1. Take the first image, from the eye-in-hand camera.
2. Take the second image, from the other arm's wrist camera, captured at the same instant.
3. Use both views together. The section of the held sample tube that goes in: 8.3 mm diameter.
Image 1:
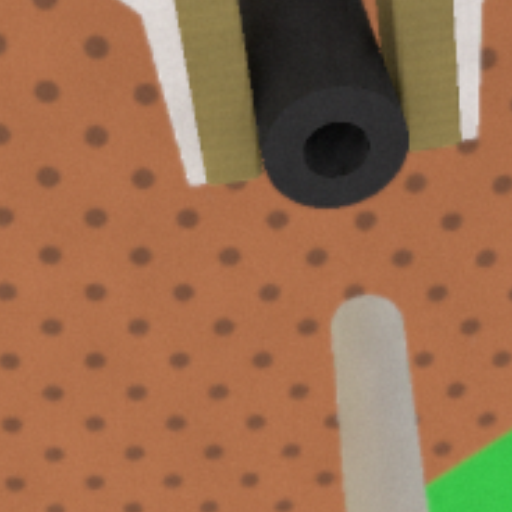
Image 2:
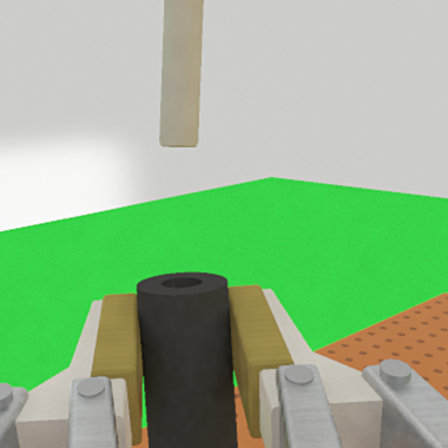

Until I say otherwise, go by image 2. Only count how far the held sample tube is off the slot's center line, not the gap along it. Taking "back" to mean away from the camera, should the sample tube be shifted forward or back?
forward
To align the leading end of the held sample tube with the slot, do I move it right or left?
left
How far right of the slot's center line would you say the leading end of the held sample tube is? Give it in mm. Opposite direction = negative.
+1.3
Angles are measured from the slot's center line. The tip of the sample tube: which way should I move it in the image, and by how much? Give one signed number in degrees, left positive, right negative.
-6°
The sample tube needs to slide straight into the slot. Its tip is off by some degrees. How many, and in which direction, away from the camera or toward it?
3 degrees, toward the camera.
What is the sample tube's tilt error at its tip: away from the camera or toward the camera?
The tip is off by 3° toward the camera.
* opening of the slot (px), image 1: (336, 150)
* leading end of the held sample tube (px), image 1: (366, 317)
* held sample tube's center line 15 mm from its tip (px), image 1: (376, 417)
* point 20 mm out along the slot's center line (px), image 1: (363, 247)
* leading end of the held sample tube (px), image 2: (178, 146)
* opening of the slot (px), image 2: (181, 282)
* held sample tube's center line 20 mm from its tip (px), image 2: (182, 51)
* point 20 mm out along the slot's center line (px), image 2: (175, 188)
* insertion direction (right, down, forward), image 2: [0.07, 0.99, 0.09]
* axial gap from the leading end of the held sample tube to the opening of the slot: 28.7 mm
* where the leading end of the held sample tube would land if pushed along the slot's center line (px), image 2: (187, 278)
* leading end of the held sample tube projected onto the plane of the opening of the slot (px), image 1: (327, 170)
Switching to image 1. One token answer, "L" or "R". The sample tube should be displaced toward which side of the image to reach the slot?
R
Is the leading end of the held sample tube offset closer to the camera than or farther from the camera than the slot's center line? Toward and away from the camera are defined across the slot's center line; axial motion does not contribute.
farther
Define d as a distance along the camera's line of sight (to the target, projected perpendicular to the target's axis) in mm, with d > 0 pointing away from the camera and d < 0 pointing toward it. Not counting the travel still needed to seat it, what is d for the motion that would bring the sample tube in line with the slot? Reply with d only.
-2.9
